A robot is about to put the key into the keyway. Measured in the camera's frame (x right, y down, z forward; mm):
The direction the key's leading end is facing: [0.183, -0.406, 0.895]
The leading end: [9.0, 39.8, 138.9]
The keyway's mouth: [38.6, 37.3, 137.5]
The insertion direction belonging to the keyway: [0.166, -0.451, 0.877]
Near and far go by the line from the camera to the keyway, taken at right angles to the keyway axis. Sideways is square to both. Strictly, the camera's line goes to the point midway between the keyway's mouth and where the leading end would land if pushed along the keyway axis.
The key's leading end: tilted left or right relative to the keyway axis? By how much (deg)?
Right, 1 deg
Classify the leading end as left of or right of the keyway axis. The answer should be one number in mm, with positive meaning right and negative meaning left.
-29
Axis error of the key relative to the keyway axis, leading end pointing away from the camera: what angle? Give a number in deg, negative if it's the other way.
3
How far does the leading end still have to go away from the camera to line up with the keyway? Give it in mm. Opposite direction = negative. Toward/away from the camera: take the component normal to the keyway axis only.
-1
